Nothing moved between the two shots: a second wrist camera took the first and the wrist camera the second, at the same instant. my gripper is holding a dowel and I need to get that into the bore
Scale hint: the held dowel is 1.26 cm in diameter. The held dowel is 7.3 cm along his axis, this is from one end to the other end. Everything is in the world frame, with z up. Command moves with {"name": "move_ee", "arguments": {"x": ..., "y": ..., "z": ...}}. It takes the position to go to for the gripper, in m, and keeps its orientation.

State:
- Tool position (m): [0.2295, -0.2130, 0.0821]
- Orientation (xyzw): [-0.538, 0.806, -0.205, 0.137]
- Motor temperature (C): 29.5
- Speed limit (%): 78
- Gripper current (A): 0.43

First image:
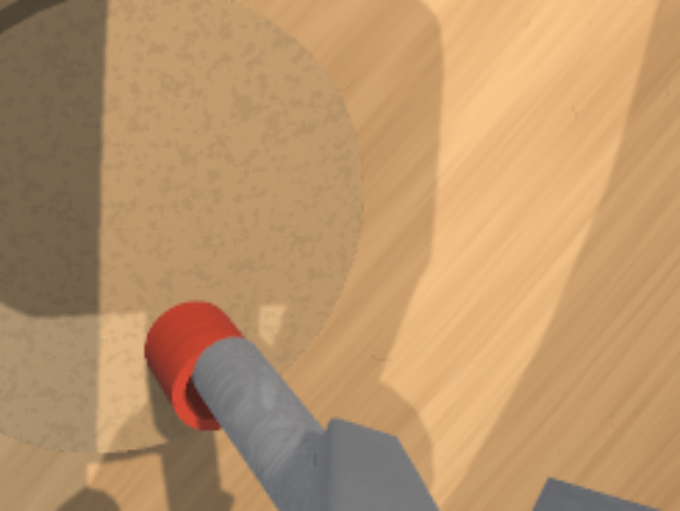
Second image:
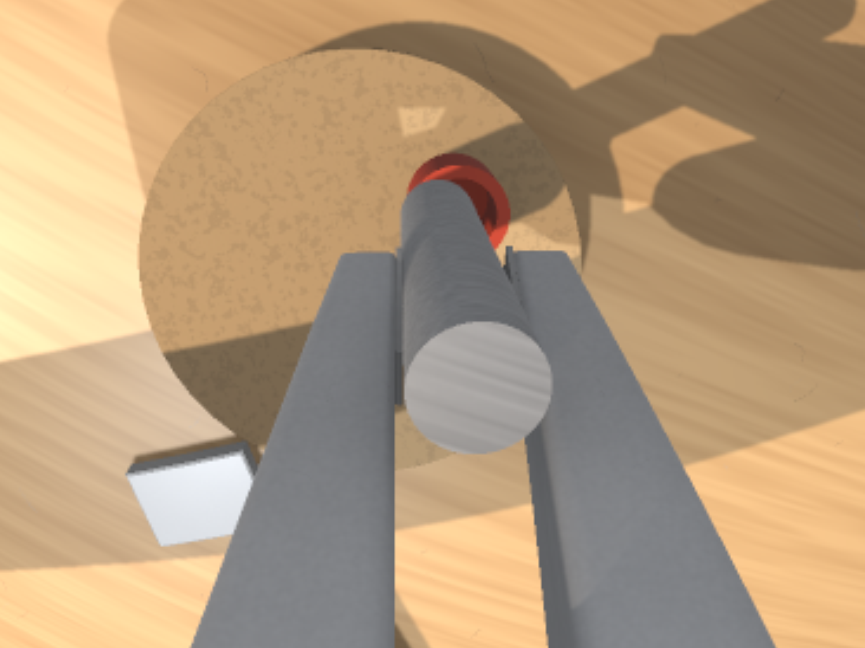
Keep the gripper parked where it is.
{"name": "move_ee", "arguments": {"x": 0.2295, "y": -0.2130, "z": 0.0821}}
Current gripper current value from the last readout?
0.43 A
